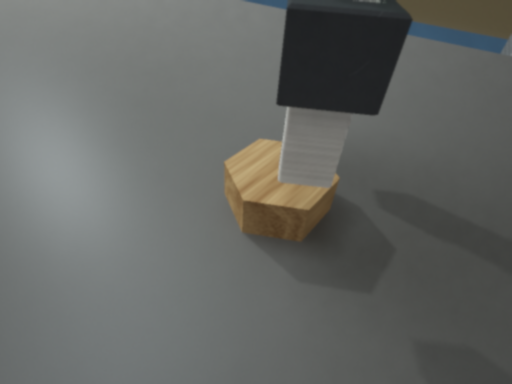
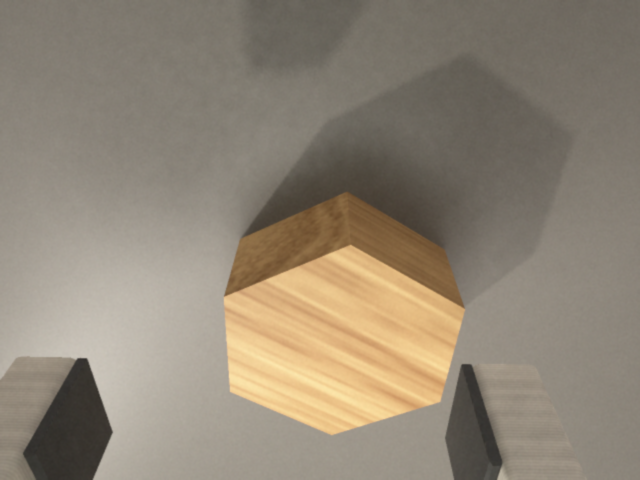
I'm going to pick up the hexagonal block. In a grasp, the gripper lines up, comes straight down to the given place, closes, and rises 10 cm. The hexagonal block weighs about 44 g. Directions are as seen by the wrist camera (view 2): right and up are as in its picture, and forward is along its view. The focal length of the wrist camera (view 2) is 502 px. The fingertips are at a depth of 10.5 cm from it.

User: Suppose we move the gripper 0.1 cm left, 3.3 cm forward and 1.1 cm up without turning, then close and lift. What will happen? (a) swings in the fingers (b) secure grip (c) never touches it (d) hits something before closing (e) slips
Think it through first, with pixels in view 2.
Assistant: Open fingertips: [150, 318] and [415, 322]
Their height above the table: 1.4 cm
Way in: a finger hits the hexagonal block at [433, 318].
Answer: d

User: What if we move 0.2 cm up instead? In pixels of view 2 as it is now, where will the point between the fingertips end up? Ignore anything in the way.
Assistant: [276, 391]

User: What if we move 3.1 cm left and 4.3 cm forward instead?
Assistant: [185, 351]

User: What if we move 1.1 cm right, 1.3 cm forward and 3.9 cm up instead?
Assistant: [328, 216]

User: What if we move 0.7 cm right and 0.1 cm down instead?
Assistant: [310, 402]

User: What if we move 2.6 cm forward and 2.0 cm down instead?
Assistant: [285, 442]

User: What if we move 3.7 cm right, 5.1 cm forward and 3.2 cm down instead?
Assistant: [410, 449]
